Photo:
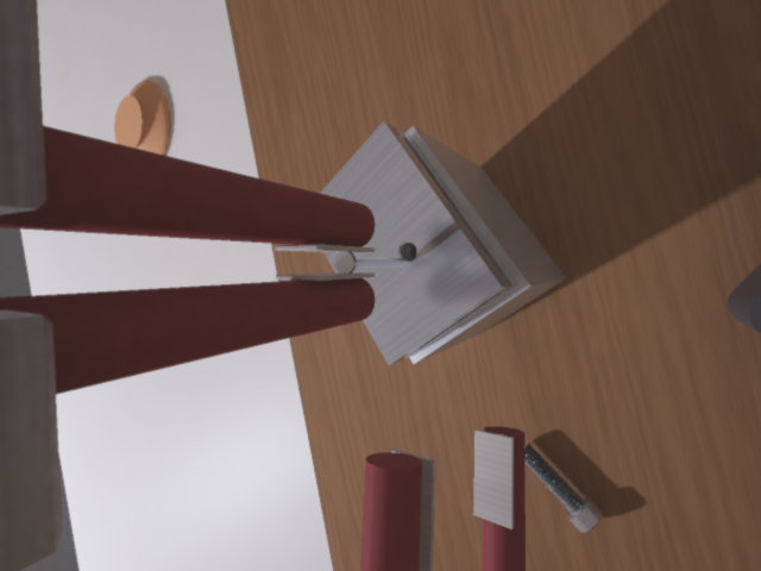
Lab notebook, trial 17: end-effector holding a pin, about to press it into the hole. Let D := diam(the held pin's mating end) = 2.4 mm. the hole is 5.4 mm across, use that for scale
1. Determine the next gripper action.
Shift the pin 3 mm toward the top of the picture. Then push it straight in.
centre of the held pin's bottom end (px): (409, 262)
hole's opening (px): (407, 251)
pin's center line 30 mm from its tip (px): (345, 262)
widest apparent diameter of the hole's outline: 19 px
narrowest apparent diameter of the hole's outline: 16 px
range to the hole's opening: 11.6 cm

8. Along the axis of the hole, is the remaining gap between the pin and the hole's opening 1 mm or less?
yes
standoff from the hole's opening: 0 mm
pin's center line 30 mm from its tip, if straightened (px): (345, 262)
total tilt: 0°
